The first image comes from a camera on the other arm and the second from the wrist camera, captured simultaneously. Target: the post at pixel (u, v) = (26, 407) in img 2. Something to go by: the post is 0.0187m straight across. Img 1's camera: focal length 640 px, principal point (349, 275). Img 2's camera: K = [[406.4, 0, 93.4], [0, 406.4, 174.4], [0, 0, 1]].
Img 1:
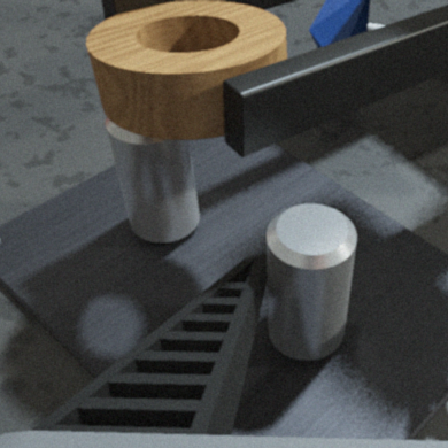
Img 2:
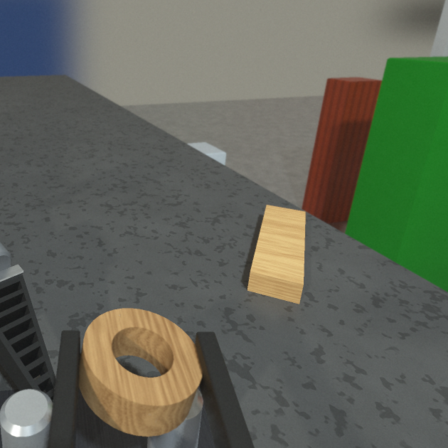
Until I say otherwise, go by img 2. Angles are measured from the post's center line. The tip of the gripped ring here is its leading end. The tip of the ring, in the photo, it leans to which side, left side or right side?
left
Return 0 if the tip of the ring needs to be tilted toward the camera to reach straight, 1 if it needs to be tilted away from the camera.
0
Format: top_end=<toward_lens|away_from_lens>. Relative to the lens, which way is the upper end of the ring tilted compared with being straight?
top_end=toward_lens
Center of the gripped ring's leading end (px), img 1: (197, 95)
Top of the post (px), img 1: (312, 228)
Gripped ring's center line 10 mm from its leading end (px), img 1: (190, 50)
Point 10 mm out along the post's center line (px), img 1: (314, 191)
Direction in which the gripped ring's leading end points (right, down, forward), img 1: [-0.01, 0.76, 0.66]
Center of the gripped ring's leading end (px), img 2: (134, 379)
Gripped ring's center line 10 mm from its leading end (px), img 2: (140, 358)
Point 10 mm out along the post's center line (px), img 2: (24, 385)
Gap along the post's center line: 11 mm
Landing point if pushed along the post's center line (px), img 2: (133, 404)
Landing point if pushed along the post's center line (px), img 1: (202, 138)
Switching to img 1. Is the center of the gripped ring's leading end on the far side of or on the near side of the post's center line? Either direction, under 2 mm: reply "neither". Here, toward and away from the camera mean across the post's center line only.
Far side
